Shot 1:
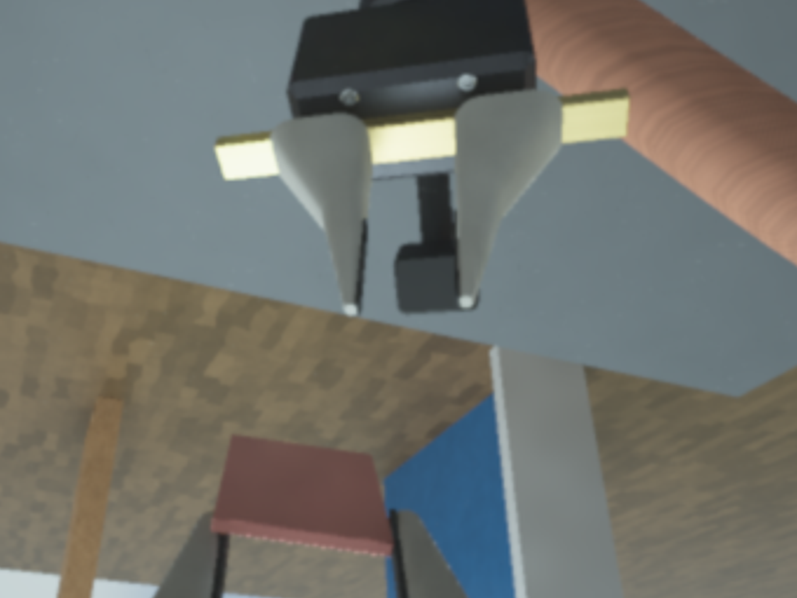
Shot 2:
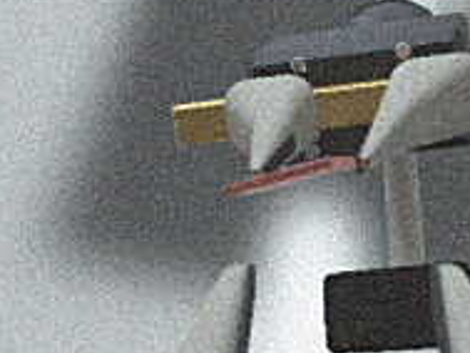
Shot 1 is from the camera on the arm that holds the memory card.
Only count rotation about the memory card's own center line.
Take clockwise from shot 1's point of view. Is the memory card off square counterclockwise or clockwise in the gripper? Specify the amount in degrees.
9° clockwise
